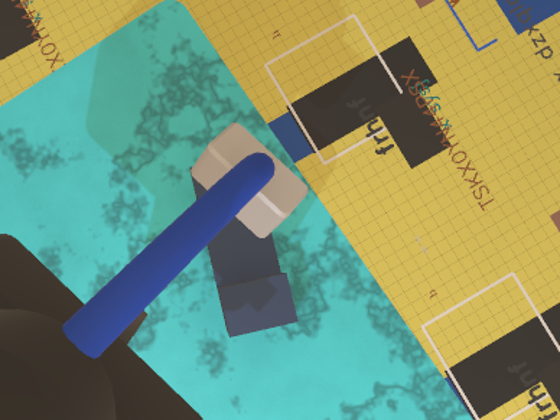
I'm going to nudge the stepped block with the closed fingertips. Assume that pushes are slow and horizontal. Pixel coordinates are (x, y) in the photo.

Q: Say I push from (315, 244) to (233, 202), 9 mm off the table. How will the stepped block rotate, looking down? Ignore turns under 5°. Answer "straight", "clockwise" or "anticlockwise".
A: anticlockwise
